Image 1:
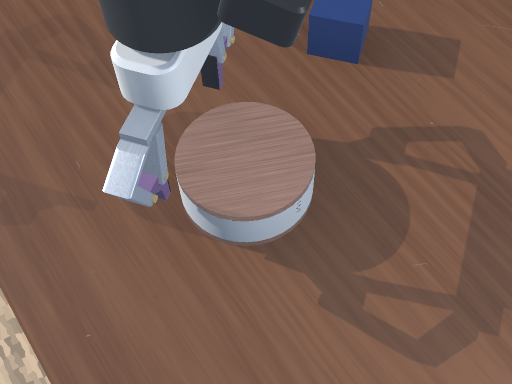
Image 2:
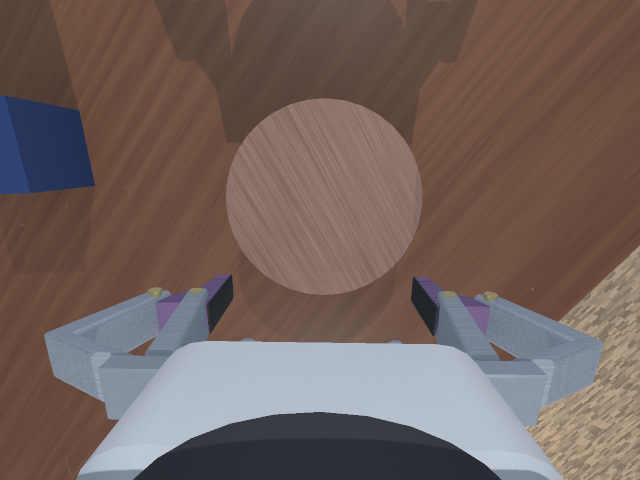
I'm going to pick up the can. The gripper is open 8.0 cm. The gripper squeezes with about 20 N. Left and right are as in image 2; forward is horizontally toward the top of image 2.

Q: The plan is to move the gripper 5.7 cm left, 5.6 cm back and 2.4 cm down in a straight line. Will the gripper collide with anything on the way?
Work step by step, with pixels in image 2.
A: Path of the gripper's tip: (322, 287) to (222, 360)
Height above the table: 4.0 cm to 1.6 cm
Nothing is in the way.
Answer: No
